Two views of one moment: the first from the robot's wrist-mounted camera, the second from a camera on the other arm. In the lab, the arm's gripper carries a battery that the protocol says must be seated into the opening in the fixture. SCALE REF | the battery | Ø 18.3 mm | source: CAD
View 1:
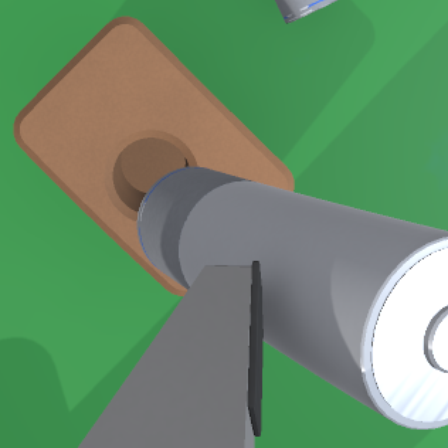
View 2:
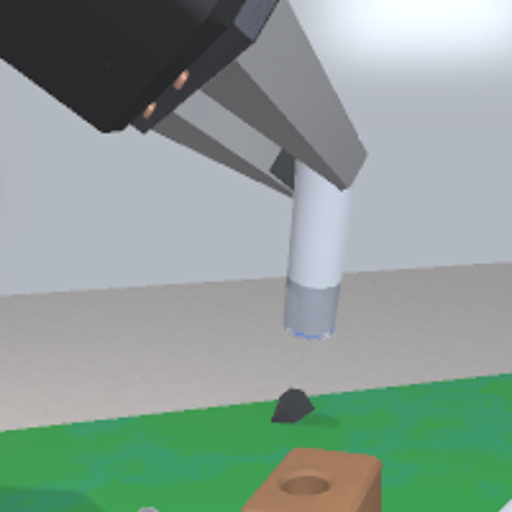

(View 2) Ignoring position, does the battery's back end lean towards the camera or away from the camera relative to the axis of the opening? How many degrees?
Towards, 17 degrees
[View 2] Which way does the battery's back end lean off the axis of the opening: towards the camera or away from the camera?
Towards
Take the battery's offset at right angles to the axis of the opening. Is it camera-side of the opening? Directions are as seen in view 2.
Yes.
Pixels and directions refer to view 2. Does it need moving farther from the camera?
Yes.
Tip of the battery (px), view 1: (191, 222)
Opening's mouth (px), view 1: (151, 177)
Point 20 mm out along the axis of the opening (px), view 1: (150, 187)
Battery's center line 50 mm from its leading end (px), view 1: (359, 299)
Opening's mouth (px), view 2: (305, 482)
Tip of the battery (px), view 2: (308, 326)
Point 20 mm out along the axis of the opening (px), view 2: (304, 436)
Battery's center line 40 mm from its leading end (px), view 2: (320, 216)
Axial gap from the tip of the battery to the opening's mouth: 65 mm
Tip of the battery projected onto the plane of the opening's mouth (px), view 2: (312, 489)
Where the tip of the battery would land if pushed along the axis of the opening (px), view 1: (180, 178)
